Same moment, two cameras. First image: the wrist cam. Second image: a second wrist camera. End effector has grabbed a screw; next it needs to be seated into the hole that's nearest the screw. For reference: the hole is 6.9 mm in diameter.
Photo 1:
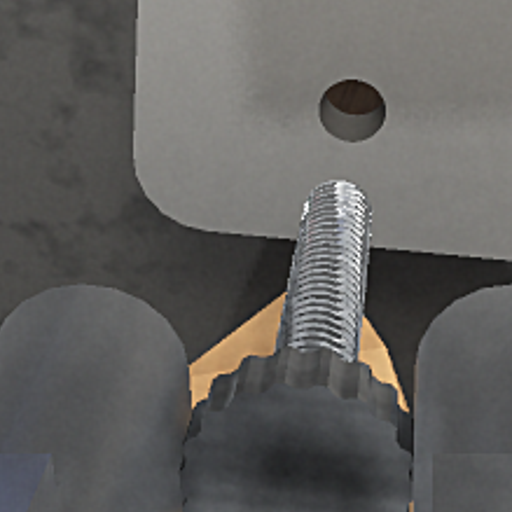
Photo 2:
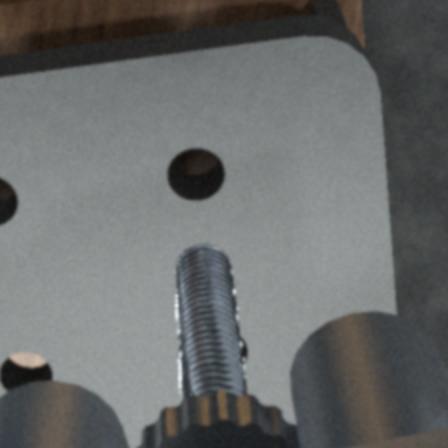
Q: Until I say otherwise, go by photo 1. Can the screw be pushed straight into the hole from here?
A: Yes. It's lined up and straight, so push it straight in.
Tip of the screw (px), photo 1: (338, 209)
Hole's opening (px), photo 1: (352, 111)
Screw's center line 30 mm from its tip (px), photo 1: (308, 407)
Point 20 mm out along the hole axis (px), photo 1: (340, 193)
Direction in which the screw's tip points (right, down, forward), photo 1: [0.00, -0.37, 0.93]
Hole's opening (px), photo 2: (196, 174)
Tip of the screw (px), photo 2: (203, 267)
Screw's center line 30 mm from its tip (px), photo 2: (217, 435)
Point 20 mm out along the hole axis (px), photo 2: (202, 253)
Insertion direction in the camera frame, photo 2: [0.01, -0.44, 0.90]
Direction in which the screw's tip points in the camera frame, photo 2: [0.01, -0.44, 0.90]
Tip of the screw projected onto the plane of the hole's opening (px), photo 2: (196, 174)
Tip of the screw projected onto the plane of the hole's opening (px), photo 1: (352, 111)
